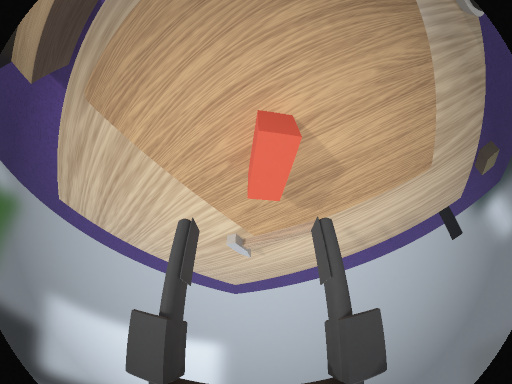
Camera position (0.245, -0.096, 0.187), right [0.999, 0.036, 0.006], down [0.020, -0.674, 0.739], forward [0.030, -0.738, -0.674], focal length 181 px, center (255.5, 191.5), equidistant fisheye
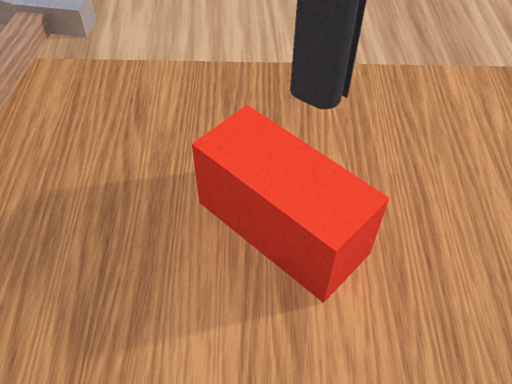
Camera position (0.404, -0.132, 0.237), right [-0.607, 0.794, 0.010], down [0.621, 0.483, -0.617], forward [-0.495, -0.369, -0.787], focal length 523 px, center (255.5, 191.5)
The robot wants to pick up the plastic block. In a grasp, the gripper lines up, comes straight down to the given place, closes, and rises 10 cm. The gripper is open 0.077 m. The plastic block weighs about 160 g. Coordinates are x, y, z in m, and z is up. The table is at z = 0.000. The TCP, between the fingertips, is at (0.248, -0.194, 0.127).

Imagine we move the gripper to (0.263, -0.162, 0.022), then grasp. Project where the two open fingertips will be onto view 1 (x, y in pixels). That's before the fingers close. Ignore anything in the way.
(231, 111) and (310, 112)

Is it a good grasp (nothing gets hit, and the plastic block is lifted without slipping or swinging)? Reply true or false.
false

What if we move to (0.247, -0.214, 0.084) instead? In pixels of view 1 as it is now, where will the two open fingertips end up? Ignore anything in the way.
(209, 196) and (296, 195)

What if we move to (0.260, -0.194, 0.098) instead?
(219, 193) and (320, 192)

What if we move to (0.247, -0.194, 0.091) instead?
(204, 185) and (303, 184)

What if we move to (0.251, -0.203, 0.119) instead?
(205, 221) and (312, 220)
